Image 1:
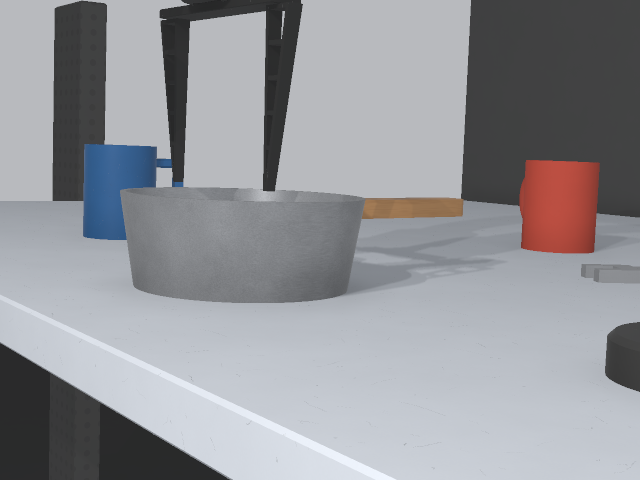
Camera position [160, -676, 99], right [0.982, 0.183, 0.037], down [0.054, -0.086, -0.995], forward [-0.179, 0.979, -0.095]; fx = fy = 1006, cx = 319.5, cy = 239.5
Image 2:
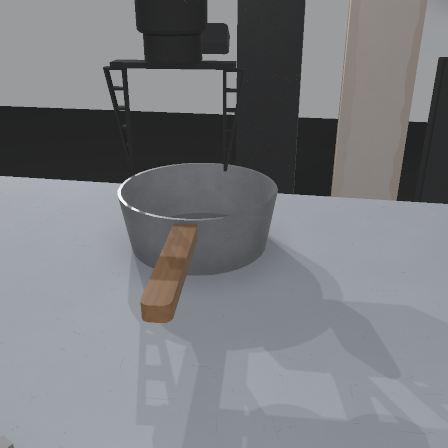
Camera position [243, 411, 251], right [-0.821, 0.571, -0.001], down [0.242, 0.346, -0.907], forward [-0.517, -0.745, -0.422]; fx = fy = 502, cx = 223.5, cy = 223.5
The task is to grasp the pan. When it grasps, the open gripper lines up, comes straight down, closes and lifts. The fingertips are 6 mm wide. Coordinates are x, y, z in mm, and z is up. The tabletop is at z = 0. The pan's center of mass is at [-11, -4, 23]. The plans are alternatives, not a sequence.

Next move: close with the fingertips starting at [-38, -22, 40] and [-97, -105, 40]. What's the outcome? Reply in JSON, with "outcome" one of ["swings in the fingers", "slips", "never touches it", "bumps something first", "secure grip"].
{"outcome": "swings in the fingers"}

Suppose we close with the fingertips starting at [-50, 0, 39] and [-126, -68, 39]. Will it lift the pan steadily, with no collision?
No.
